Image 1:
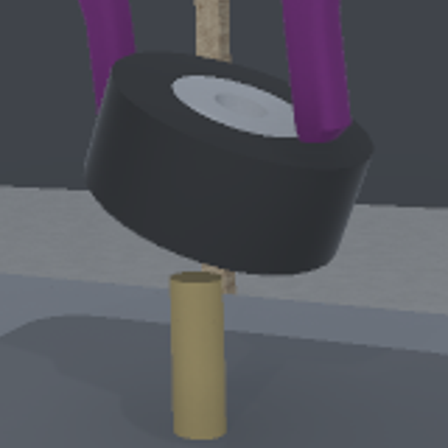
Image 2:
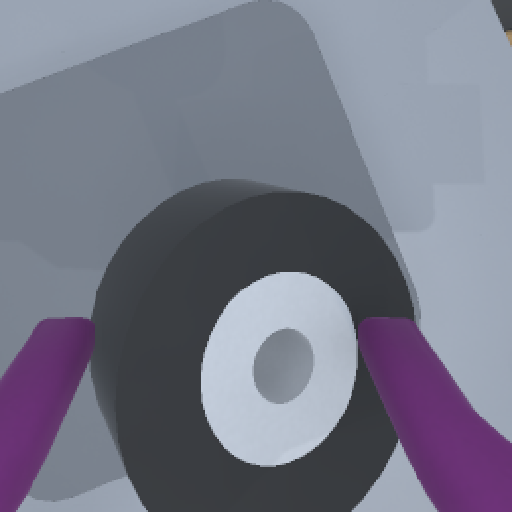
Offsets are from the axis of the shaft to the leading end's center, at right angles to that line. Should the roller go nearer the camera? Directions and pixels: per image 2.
No
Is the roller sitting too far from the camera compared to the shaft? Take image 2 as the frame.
No
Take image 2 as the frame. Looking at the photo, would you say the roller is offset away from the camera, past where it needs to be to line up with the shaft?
No
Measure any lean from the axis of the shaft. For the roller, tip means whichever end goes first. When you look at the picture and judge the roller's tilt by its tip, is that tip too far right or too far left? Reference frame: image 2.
The tip is too far left.
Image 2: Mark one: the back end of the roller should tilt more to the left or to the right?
left
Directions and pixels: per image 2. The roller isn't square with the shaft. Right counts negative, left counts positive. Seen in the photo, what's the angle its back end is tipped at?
-23°
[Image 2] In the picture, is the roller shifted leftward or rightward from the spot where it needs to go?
It's shifted leftward.
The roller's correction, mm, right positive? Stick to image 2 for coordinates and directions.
1.5 mm
